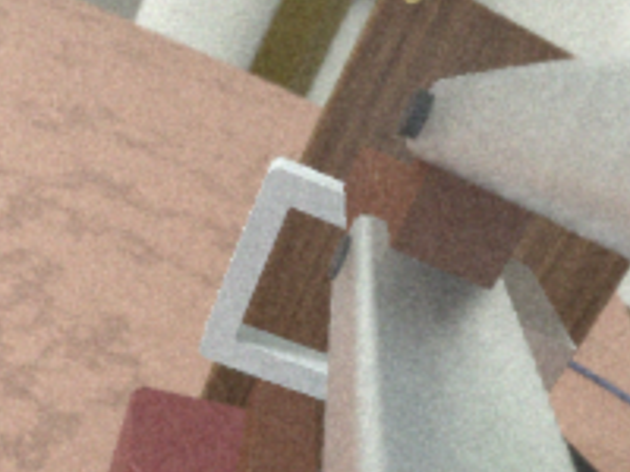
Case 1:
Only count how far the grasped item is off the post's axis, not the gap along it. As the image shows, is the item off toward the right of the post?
No
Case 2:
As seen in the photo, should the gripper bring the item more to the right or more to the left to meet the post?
It should bring it more to the right.
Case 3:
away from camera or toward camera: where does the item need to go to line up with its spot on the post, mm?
away from camera, 33.1 mm
